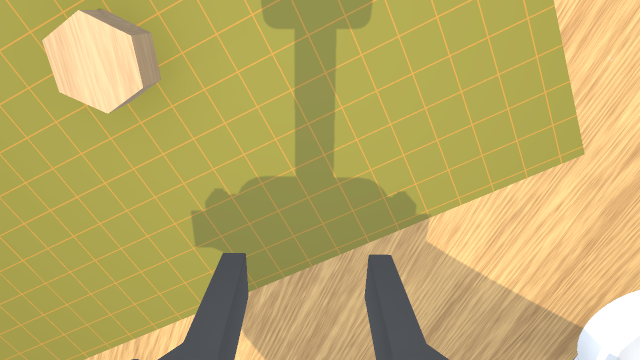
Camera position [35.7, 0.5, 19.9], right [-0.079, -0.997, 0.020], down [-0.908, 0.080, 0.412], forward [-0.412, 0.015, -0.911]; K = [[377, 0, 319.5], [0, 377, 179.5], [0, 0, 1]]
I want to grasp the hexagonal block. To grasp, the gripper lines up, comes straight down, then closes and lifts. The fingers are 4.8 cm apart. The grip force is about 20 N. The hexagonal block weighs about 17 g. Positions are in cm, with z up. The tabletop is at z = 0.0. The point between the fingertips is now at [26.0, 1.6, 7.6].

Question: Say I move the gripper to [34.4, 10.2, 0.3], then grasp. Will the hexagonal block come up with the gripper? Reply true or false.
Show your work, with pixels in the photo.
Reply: Open fingertips: [67, 54] and [166, 57]
Their height above the table: 0.3 cm
Way in: clear.
The fingers overlap it by 1.9 cm from their tips.
Width at the pads: 3.9 cm
Once gripped, the pads press on it head-on.
Weight: about 17 g
Center of mass: [106, 61], 0.2 cm horizontally from the middle of where it's gripped
The pads can hold that.
Answer: true

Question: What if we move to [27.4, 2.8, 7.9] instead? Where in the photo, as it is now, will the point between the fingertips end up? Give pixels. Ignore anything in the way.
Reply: [270, 253]

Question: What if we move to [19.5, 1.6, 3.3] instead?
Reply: [318, 318]
